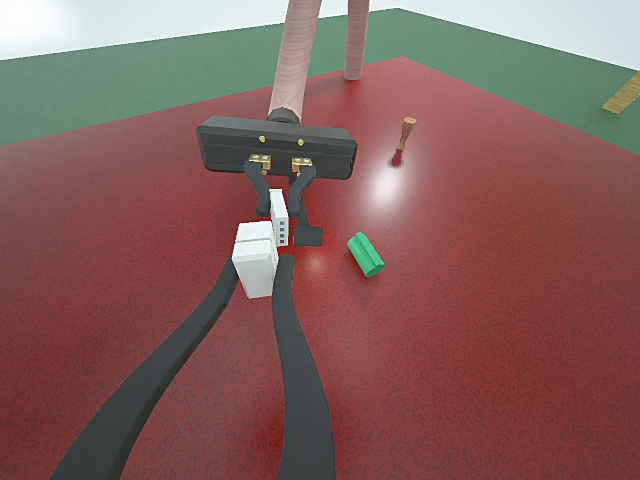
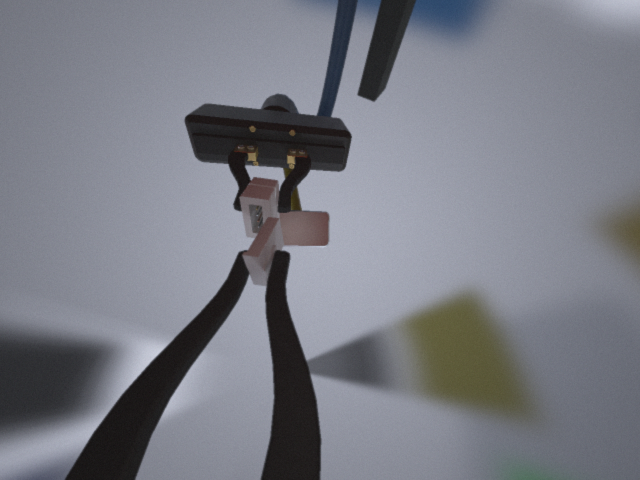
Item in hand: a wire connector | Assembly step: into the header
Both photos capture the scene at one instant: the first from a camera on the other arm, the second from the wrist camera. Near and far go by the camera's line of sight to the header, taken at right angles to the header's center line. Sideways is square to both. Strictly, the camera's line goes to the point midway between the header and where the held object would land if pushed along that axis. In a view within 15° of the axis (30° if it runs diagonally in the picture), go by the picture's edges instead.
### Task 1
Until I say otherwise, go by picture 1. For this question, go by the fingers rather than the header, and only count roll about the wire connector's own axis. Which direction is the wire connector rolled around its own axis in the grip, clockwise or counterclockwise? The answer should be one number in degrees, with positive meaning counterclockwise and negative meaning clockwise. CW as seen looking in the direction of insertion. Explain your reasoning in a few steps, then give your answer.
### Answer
Across its leading end, its midline runs from (275, 233) to (288, 232)
Square in the fingers, that would run from (275, 233) to (288, 232)
So it's rolled about 0°
Answer: 0

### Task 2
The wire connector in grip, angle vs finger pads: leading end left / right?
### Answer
right

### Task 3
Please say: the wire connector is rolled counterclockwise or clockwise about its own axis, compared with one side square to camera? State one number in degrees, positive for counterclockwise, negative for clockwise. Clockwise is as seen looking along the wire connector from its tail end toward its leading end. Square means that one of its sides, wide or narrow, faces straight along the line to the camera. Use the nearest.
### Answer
+9

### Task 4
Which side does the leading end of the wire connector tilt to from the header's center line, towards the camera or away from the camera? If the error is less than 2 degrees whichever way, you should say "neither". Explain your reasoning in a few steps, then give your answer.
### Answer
Leading end at (282, 232)
20 mm back along its center line: (277, 212)
If it were straight, that would be at (281, 212)
The difference has a component of 0.1 px towards the camera
At about 1.4 px/mm, that's 0.1 / 1.4 = 0.1 mm
Its tail end leans asin(0.1 / 20) = 0° that way
Answer: neither

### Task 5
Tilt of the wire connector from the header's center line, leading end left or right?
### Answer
right

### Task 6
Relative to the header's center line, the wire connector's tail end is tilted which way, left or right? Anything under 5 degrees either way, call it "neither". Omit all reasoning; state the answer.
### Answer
left

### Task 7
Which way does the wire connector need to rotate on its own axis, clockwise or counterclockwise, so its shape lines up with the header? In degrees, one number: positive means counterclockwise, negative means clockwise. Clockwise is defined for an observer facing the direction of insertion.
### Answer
-7

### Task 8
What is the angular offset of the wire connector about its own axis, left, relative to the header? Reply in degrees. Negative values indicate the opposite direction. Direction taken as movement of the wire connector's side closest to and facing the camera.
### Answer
-7

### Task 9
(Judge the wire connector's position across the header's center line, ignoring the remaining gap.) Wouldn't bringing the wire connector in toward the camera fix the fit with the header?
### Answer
No

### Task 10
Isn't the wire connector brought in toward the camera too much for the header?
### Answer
Yes
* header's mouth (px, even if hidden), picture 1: (260, 244)
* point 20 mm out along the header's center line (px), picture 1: (262, 222)
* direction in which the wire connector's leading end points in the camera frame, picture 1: [0.27, 0.65, -0.71]
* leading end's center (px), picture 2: (276, 231)
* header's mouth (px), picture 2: (256, 220)
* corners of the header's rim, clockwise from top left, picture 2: (248, 204), (261, 205), (264, 234), (252, 232)
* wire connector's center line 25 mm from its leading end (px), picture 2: (259, 265)
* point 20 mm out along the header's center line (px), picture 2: (244, 244)
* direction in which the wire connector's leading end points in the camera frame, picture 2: [0.17, -0.67, 0.72]
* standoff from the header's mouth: 3.5 mm
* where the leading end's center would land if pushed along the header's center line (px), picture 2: (277, 227)
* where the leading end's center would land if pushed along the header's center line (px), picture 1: (282, 236)
